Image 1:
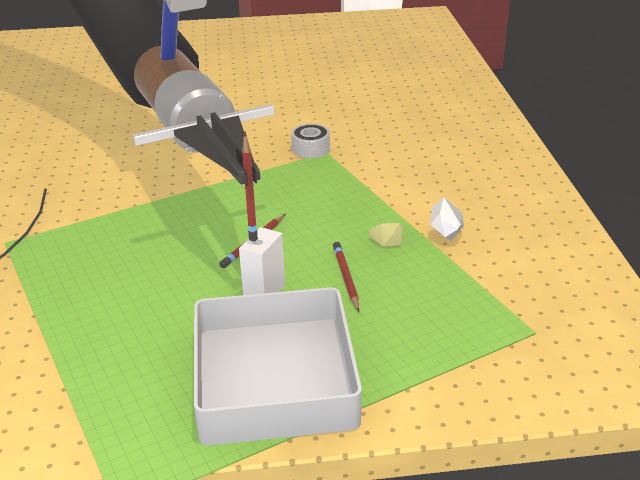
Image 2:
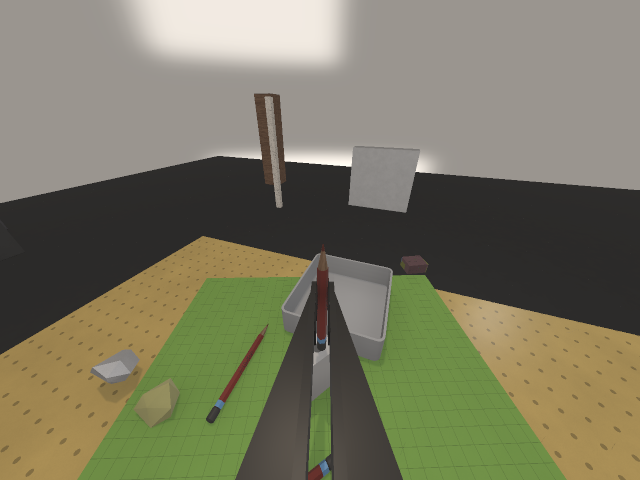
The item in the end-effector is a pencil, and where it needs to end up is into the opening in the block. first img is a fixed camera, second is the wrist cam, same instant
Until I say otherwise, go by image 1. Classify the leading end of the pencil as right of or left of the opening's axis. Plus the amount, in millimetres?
left, 3.6 mm
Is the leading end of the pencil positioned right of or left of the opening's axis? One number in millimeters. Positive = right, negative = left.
-3.6
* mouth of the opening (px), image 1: (258, 242)
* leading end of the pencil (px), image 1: (253, 239)
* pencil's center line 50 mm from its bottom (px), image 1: (249, 186)
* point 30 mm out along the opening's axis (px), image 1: (255, 211)
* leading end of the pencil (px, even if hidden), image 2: (321, 347)
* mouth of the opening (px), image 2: (317, 347)
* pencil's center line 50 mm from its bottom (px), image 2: (322, 304)
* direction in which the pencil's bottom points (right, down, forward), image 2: [-0.01, 0.86, 0.51]
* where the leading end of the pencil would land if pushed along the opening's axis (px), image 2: (321, 349)
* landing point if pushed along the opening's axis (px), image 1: (253, 242)
